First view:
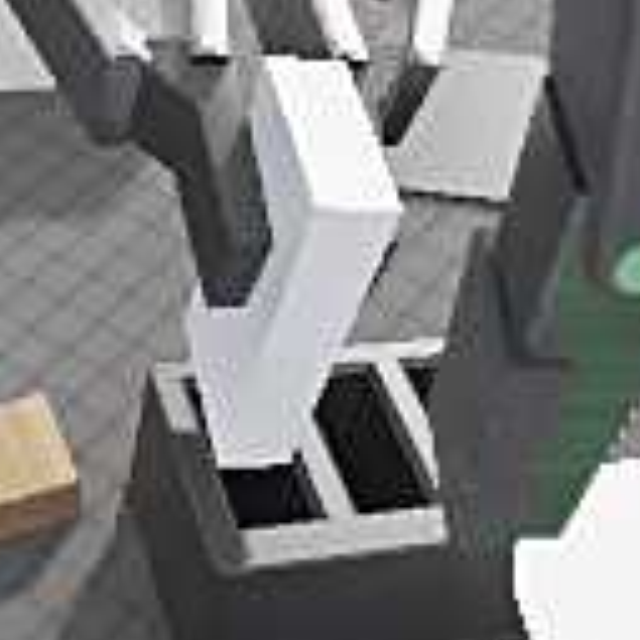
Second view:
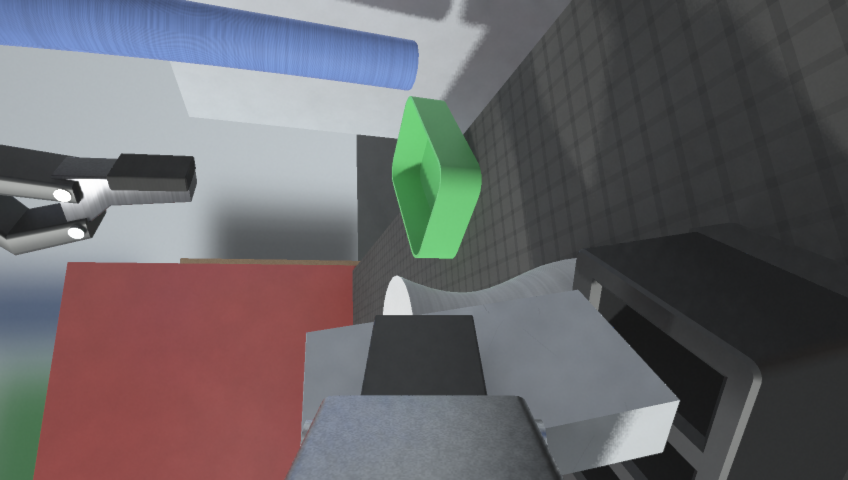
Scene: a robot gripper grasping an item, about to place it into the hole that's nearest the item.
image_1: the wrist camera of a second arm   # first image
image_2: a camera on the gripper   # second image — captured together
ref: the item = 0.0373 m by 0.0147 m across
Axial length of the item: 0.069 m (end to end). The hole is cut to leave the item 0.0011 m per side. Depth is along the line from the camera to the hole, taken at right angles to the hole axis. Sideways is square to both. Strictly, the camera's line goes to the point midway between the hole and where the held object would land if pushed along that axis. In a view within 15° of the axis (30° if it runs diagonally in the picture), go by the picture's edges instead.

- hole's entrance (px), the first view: (250,446)
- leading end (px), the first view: (233,392)
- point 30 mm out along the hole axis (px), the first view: (279,345)
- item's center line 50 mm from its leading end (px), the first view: (299,215)
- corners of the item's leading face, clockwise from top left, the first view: (183,325), (248,325), (287,464), (217,466)
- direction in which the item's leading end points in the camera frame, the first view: [-0.19, 0.60, 0.78]
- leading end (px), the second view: (615,360)
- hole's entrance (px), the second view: (640,353)
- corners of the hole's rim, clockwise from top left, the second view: (595,287), (716,378), (697,439), (588,336)
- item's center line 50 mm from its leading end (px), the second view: (401,400)
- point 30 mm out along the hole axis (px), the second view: (533,378)
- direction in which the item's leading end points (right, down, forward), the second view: [0.98, -0.13, 0.16]
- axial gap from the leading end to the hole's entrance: 12.0 mm
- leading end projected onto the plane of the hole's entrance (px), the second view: (658,350)
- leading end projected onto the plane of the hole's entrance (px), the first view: (223,430)
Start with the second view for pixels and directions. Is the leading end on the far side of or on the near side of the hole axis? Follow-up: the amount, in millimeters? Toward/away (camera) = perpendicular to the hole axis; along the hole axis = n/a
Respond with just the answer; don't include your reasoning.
near side, 6.8 mm
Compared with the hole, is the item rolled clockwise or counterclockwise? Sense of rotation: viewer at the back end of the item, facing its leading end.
clockwise
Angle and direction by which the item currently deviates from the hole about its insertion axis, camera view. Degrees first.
4° clockwise
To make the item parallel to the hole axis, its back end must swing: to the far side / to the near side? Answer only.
near side
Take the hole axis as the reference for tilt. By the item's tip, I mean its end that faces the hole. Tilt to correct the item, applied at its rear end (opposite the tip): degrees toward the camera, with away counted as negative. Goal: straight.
5°
